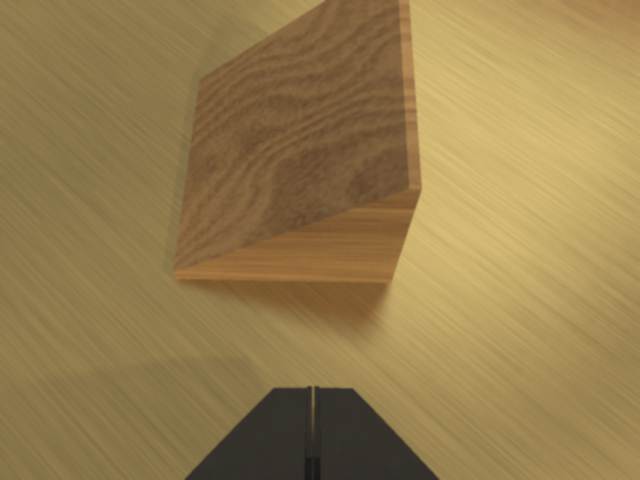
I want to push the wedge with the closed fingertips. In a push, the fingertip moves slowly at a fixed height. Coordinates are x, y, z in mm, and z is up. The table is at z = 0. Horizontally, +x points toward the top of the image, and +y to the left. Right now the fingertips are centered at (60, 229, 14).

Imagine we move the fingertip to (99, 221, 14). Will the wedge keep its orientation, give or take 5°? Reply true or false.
false

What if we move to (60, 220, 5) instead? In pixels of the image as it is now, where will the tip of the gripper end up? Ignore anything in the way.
(362, 431)
